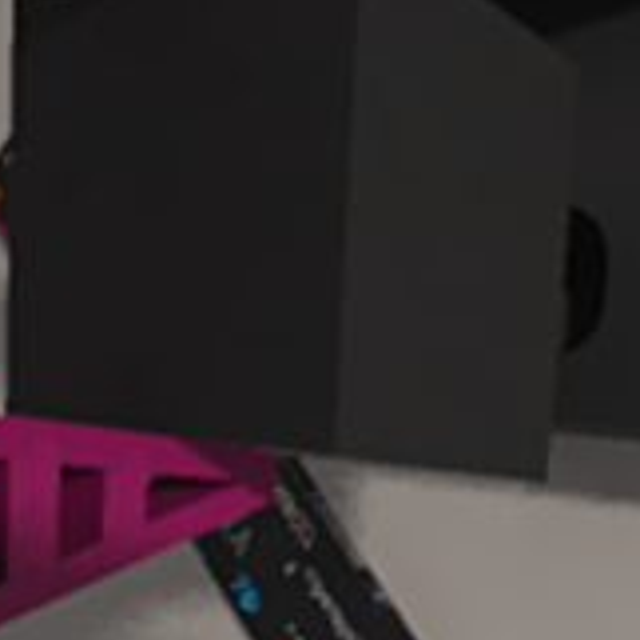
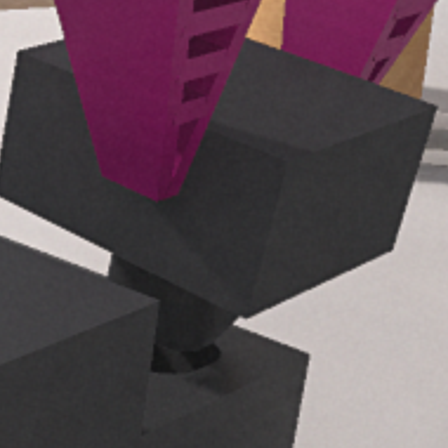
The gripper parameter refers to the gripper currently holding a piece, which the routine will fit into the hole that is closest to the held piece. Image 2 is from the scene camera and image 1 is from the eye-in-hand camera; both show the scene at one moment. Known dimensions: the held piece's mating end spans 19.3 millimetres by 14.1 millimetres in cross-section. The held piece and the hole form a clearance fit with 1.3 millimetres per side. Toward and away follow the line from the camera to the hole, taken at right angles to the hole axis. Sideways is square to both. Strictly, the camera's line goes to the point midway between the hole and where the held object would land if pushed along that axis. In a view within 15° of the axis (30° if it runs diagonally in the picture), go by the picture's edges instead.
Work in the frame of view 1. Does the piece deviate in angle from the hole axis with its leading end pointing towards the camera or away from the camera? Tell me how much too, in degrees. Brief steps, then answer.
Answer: Leading end at [519, 323]
30 mm back along its center line: [279, 241]
If it were straight, that would be at [304, 249]
The difference has a component of 28.8 px away from the camera
At about 8.78 px/mm, that's 28.8 / 8.78 = 3.3 mm
Its back end leans asin(3.3 / 30) = 6° that way, so its leading end points towards the camera
So: towards, 6 degrees
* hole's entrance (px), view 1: [527, 278]
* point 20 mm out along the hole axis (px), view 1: [400, 225]
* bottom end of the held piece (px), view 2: [165, 326]
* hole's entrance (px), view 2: [142, 340]
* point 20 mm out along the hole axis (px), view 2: [160, 215]
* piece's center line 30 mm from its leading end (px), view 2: [208, 144]
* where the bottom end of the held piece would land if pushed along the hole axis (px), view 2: [164, 331]
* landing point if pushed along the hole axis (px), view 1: [524, 325]
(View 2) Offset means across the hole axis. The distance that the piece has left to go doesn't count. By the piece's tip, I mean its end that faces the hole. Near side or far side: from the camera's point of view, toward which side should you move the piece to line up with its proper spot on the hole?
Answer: Near side
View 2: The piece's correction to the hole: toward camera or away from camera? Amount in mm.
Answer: Toward camera, 4.5 mm.
